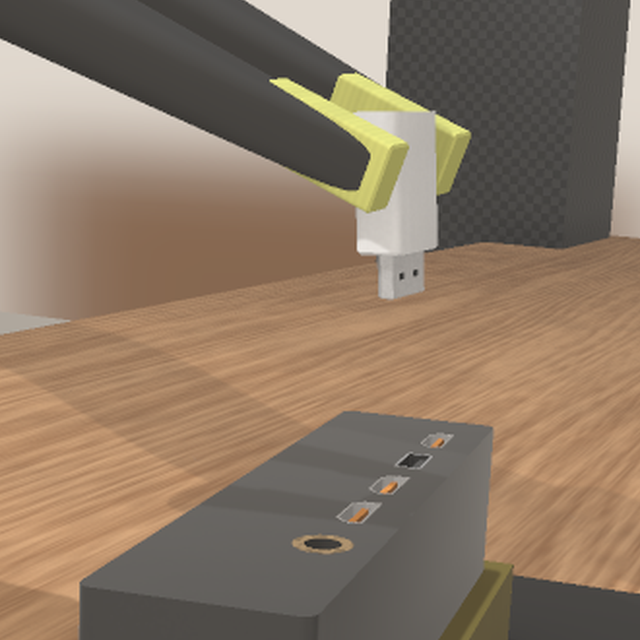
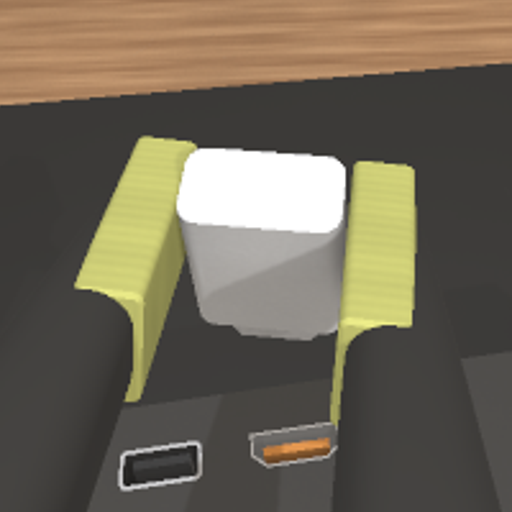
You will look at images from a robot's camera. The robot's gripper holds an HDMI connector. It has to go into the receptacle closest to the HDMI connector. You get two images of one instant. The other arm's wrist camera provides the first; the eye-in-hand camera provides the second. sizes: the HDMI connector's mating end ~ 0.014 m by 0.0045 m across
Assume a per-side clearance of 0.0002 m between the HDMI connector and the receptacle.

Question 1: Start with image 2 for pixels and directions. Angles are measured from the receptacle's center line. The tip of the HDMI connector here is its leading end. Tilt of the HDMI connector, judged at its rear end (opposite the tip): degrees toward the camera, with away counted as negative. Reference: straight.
4.7°
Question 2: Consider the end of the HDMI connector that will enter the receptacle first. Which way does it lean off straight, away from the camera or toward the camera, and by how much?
Away from the camera, 4.7°
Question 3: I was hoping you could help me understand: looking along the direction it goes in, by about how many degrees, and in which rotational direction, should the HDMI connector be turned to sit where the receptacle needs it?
12.7° counterclockwise
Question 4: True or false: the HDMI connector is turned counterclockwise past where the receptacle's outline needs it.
False
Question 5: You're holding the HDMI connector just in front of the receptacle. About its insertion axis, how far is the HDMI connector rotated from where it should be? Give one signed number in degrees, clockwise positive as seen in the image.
+12.7°
